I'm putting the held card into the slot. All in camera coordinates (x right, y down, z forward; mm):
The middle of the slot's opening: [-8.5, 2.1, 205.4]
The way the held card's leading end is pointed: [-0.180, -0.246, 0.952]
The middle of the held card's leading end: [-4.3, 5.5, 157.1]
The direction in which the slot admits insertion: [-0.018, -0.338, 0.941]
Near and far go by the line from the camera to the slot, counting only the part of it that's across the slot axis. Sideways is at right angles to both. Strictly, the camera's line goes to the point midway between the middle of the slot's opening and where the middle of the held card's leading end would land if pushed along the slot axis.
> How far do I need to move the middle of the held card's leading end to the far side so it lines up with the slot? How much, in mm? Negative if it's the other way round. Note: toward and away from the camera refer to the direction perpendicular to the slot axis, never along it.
13
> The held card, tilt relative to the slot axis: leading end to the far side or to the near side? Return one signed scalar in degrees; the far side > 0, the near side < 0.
5.8
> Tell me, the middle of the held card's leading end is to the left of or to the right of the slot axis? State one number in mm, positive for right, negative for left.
3
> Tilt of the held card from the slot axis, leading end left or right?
Left
